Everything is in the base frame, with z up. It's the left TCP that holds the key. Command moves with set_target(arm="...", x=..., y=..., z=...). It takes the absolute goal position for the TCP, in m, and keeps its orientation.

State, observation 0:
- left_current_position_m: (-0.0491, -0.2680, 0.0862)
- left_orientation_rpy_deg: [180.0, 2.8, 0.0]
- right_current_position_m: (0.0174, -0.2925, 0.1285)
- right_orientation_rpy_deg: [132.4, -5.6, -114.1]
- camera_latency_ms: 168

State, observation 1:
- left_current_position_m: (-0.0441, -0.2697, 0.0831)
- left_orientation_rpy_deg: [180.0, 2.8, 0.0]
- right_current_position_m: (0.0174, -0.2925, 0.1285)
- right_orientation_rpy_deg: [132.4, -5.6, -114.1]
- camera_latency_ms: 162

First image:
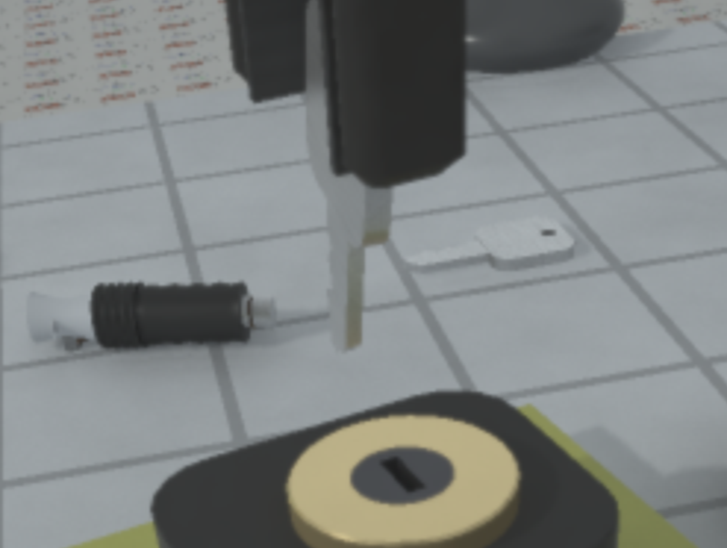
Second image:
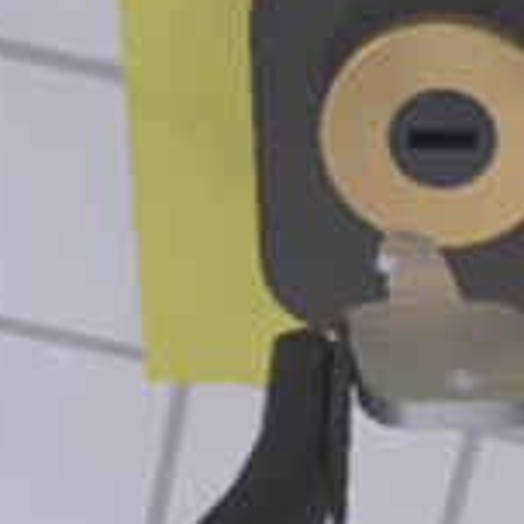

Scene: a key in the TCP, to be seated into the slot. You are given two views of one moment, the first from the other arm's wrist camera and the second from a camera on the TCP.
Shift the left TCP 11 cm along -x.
set_target(arm="left", x=-0.1541, y=-0.2697, z=0.0831)
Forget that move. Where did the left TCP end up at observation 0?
(-0.0491, -0.2680, 0.0862)
